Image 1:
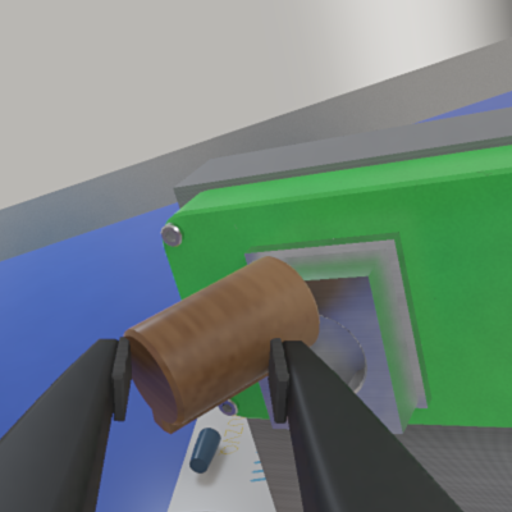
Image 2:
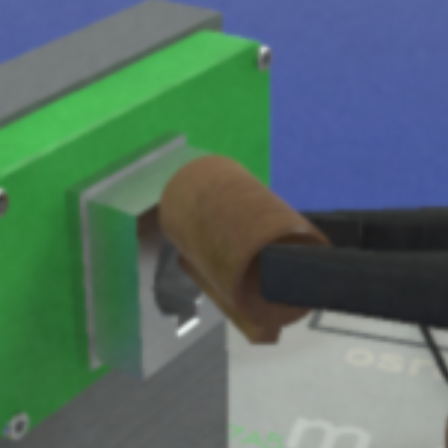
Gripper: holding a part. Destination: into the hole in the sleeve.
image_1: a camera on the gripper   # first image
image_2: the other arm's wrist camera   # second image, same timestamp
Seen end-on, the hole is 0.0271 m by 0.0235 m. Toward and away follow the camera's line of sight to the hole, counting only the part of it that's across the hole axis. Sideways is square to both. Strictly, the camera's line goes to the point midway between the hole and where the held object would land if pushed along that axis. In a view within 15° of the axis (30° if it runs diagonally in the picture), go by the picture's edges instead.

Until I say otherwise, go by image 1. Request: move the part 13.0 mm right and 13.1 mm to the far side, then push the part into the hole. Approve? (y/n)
No. Tilt the part's rear end 20° right and 21° to the near side, pivoting on its leading end. Twist it 17° counterclockwise, as seen from its rear end. Then make that move, and guide it straight in.
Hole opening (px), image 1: [315, 359]
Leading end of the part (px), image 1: [288, 300]
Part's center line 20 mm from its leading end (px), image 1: [216, 341]
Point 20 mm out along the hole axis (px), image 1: [283, 407]
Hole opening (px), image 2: [187, 267]
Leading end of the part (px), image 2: [203, 200]
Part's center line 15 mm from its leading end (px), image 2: [234, 230]
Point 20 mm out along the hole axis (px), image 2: [262, 294]
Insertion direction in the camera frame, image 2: [-0.78, -0.21, 0.59]
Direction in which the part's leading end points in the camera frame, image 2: [-0.38, -0.35, 0.86]
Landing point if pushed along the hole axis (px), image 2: [184, 194]
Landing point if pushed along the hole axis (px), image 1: [296, 290]
